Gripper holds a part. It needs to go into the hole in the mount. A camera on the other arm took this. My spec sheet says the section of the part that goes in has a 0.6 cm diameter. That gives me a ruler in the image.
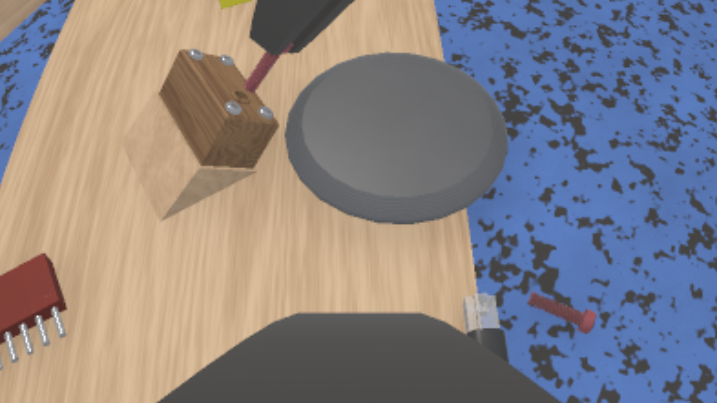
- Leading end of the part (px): [249, 88]
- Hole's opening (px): [241, 95]
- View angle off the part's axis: 64°
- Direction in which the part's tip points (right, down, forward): [-0.59, 0.63, 0.51]
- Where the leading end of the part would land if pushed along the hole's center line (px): [241, 101]

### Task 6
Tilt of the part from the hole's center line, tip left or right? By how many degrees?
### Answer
4° left

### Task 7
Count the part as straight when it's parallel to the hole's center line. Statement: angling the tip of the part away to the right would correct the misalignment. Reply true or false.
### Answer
true

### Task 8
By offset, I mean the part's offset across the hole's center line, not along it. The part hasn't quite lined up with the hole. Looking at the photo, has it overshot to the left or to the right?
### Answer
It has overshot to the right.

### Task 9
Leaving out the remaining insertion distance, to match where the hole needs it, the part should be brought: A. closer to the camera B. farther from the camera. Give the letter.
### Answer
B

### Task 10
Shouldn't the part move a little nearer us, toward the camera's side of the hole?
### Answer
No
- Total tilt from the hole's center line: 5°
